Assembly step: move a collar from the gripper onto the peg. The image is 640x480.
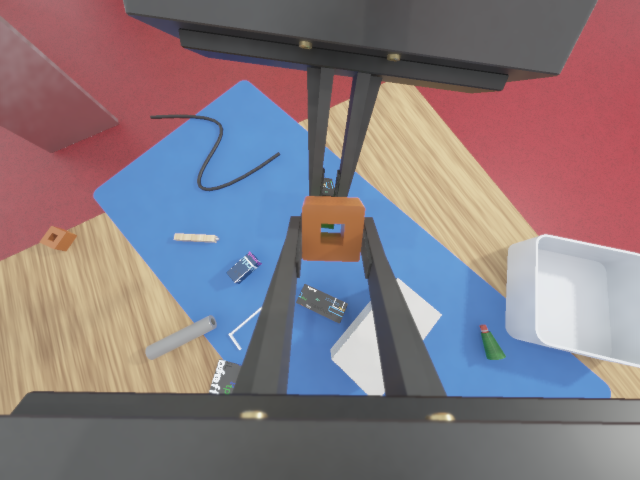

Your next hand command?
Roll the collar 6° clockwise, as seen from its back end. Shift the collar 1.5 mm to the left. Then slide it straight on.
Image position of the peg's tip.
(327, 222)
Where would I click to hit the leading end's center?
(330, 222)
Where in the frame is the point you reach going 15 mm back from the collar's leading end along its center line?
(332, 234)
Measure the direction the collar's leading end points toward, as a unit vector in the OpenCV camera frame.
[0.00, -0.40, 0.92]
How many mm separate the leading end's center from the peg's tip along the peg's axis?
0.4 mm
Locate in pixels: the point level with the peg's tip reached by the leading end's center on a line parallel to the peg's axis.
(330, 222)
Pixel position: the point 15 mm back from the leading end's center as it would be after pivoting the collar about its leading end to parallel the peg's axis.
(332, 234)
